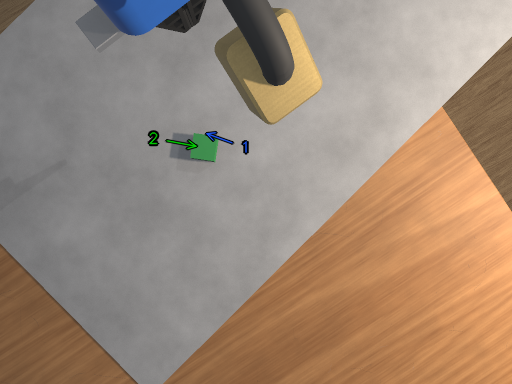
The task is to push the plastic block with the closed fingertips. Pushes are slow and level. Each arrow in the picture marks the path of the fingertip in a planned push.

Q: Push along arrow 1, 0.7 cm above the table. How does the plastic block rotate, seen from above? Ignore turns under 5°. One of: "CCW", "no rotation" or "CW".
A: CCW
